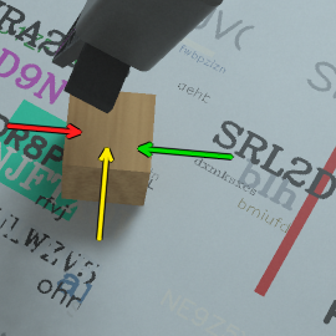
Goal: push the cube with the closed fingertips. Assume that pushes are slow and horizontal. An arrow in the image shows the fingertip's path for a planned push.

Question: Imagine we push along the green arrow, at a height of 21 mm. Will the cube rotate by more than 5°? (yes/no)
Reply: no
